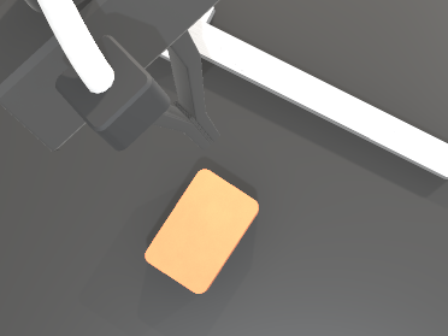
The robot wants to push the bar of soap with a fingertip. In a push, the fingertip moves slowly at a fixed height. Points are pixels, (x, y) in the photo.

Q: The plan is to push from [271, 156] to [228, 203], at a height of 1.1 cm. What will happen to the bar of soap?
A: It slides along with almost no turn.
